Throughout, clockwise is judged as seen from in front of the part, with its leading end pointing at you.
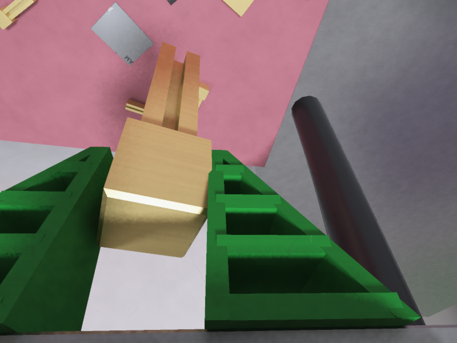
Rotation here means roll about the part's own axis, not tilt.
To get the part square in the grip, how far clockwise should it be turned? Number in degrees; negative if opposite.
19
